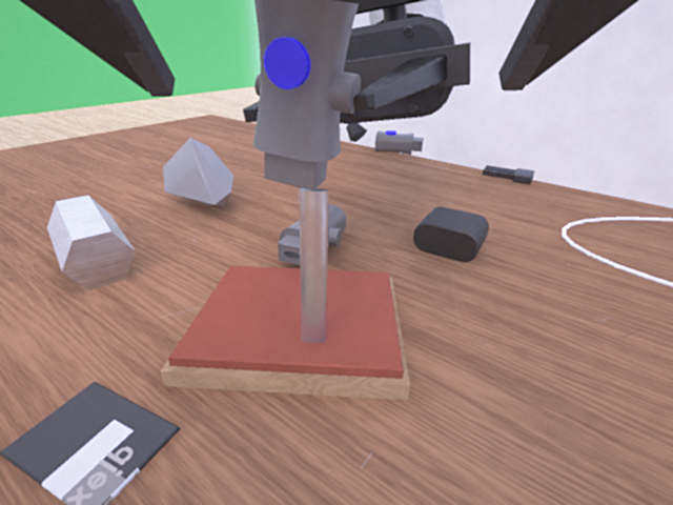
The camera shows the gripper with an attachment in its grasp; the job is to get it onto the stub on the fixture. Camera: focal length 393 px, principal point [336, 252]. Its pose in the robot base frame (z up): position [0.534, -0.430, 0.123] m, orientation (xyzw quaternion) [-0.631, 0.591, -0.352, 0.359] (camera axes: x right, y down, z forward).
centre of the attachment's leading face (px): [295, 179]
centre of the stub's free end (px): [313, 189]
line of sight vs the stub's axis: 75°
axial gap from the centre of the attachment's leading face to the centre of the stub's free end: 3.5 mm
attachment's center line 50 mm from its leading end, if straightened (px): [292, 9]
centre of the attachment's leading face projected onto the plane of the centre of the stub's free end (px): [295, 189]
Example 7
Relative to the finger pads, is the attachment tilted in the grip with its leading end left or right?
left
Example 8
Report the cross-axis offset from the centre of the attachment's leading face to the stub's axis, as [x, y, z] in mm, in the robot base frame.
[0.1, -6.3, 0.0]
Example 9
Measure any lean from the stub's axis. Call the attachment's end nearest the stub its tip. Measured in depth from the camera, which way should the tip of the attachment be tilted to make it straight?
Toward the camera
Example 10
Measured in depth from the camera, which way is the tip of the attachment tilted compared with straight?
Away from the camera
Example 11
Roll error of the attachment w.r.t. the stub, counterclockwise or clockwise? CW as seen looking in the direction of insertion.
clockwise
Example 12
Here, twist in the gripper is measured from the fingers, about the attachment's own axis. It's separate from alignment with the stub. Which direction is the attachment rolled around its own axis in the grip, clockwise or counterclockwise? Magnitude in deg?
clockwise, 1°
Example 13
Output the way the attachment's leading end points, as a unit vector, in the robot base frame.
[0.05, 0.09, -0.99]
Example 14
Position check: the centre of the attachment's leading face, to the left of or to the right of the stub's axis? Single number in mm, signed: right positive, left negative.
-6.3
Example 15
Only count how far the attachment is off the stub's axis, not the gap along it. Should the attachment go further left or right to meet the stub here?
right
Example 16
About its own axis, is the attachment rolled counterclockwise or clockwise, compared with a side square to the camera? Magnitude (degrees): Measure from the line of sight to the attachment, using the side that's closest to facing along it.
clockwise, 23°
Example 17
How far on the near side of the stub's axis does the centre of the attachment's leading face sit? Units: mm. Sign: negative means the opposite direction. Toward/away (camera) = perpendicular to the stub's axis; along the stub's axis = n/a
-0.7
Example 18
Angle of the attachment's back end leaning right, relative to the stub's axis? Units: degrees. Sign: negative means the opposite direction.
4
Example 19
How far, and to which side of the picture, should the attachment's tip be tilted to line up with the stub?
4° to the right
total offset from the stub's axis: 6.3 mm
